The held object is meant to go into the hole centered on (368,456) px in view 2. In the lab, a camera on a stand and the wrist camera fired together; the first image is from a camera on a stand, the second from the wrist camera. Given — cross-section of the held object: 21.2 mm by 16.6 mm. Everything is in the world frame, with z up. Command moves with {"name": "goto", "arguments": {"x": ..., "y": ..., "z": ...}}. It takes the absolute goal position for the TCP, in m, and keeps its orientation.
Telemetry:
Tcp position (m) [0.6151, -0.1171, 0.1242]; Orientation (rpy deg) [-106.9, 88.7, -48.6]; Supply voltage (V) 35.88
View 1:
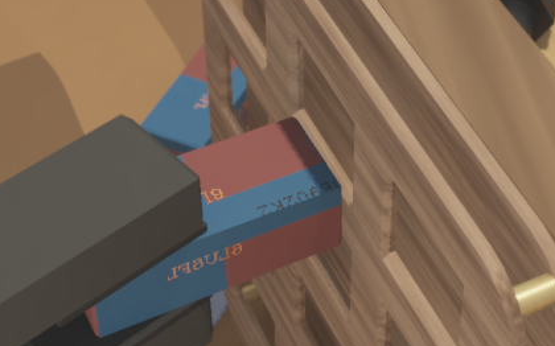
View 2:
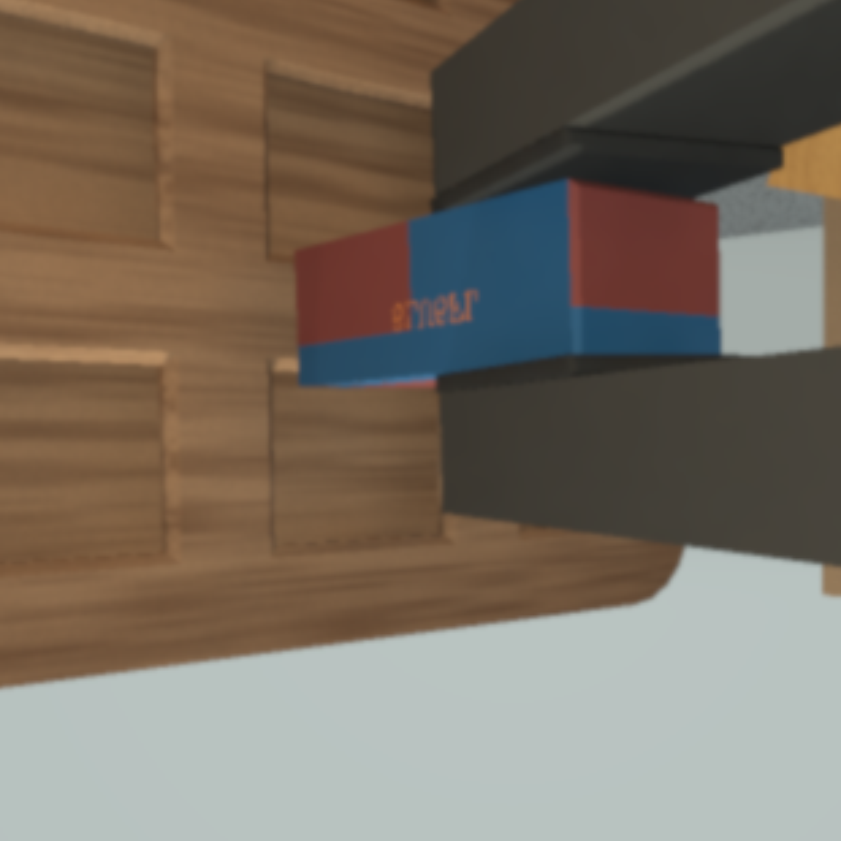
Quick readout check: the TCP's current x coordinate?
0.6151 m
